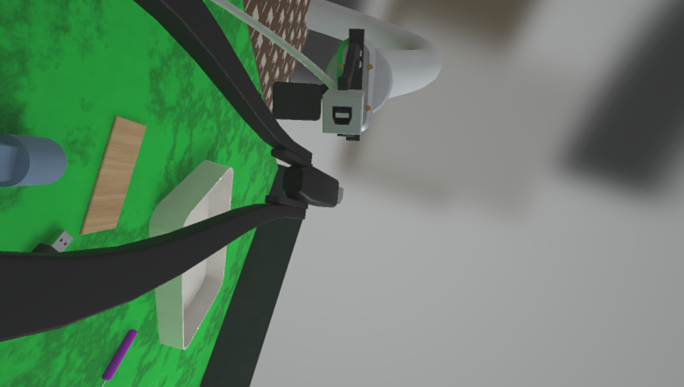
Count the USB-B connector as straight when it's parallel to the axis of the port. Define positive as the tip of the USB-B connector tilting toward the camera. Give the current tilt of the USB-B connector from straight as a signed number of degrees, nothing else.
-28

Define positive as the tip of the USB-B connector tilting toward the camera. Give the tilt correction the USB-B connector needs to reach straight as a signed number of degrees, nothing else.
28

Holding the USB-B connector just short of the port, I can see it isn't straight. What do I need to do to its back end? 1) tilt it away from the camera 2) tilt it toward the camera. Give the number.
1

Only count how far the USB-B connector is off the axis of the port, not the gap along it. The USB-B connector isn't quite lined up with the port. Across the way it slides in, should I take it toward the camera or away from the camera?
toward

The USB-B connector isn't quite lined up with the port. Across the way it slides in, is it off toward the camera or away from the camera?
away

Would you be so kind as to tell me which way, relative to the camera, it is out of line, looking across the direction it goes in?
Away from the camera

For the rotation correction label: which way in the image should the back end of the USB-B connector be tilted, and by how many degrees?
Right, 21°

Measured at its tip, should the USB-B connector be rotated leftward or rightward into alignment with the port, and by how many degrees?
Leftward, 21°

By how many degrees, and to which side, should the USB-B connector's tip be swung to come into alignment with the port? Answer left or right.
21 degrees, left
